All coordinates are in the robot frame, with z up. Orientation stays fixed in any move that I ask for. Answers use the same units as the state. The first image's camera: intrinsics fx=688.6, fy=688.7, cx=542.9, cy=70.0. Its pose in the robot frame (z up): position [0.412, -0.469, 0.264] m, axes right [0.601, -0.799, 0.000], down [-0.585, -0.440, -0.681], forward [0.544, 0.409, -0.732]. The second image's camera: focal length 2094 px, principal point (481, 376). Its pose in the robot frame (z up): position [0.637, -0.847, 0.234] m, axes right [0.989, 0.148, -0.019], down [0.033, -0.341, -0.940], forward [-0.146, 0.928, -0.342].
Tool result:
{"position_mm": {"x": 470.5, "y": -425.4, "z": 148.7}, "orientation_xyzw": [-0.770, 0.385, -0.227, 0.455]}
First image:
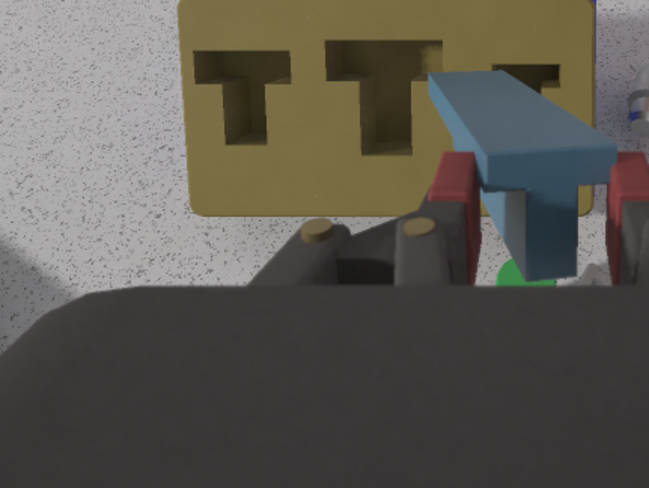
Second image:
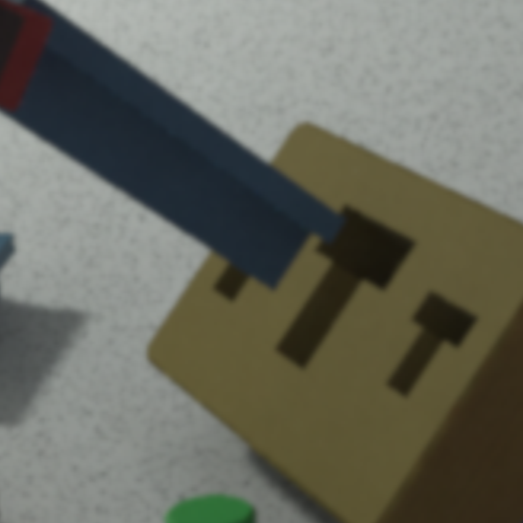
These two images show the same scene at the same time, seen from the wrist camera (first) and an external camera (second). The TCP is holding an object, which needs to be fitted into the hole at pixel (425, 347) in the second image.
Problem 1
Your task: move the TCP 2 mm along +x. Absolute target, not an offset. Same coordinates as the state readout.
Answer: {"x": 472.5, "y": -425.4, "z": 148.7}
